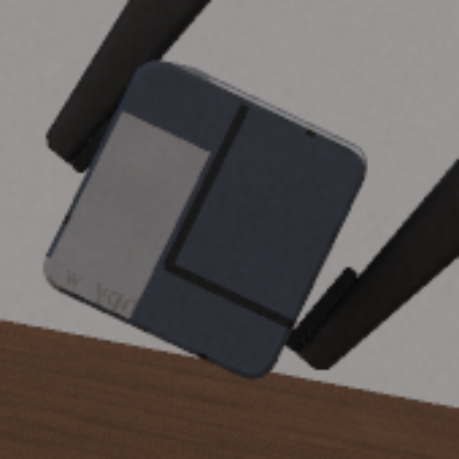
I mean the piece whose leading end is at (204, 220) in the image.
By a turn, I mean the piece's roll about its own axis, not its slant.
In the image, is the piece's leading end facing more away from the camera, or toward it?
Toward
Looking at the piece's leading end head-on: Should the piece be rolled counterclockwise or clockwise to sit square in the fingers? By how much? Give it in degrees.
15° clockwise
